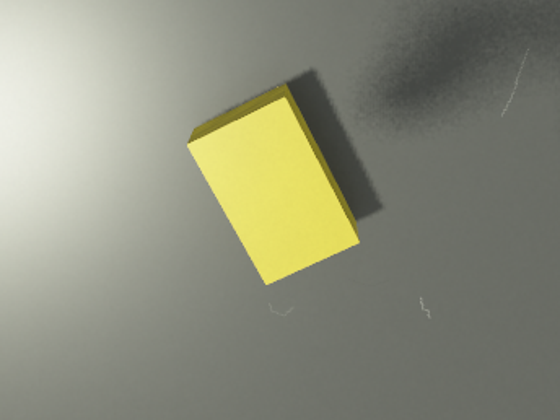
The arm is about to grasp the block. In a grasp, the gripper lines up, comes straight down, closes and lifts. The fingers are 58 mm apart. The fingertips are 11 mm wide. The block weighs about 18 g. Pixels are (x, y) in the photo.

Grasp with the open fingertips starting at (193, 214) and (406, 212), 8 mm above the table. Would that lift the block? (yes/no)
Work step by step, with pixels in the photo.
Way in: clear.
The fingers overlap it by 8 mm from their tips.
Width at the pads: 35 mm
Once gripped, the pads press on it about 5° from head-on.
Weight: about 18 g
Center of mass: (275, 184), 10 mm horizontally from the middle of where it's gripped
The pads can hold that.
Answer: yes
